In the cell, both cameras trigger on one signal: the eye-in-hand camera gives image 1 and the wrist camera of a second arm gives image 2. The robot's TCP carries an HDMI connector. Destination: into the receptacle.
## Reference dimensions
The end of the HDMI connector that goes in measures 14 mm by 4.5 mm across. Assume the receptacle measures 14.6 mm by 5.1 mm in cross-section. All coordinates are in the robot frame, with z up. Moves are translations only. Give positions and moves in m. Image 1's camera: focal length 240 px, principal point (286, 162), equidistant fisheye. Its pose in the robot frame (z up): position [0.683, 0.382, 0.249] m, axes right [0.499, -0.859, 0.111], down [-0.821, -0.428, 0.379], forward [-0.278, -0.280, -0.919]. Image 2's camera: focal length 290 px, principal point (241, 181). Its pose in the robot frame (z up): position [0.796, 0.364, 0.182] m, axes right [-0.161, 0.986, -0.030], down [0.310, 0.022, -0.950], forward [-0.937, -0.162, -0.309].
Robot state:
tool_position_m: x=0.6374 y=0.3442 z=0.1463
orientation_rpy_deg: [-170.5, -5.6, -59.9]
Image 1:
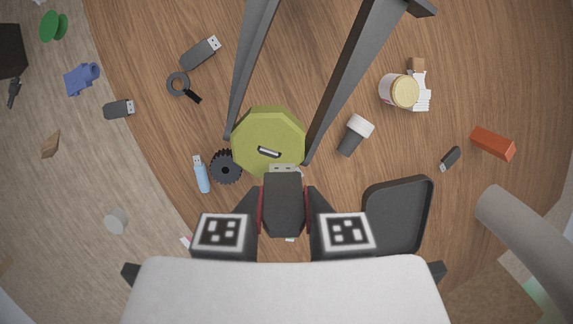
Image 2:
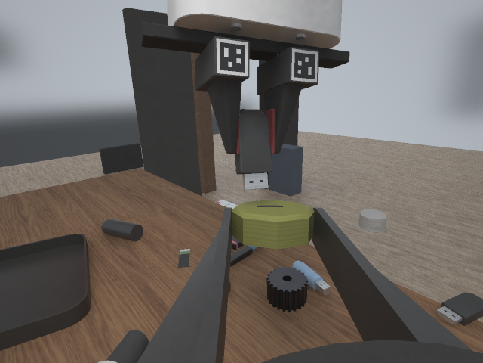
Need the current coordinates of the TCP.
x=0.6374 y=0.3442 z=0.1463
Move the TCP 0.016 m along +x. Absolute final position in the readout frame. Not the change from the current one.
x=0.6534 y=0.3442 z=0.1463
